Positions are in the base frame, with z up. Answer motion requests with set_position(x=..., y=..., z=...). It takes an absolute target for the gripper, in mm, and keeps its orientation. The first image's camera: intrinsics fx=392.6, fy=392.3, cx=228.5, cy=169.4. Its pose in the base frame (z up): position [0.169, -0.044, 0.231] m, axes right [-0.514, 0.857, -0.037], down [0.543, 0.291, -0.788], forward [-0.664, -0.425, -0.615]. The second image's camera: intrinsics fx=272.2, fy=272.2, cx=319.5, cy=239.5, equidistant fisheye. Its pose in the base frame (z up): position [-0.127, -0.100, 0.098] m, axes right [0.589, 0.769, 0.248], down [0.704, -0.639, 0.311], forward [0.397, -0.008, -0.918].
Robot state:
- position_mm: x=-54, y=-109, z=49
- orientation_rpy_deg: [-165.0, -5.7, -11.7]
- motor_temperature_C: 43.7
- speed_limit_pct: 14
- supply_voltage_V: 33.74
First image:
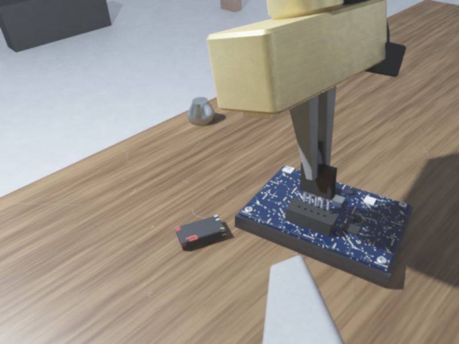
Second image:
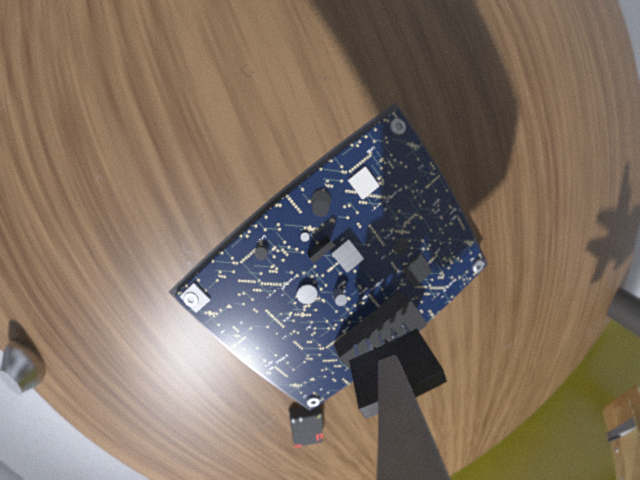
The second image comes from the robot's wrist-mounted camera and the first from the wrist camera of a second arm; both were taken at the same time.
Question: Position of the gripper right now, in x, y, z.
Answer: x=-54, y=-109, z=49
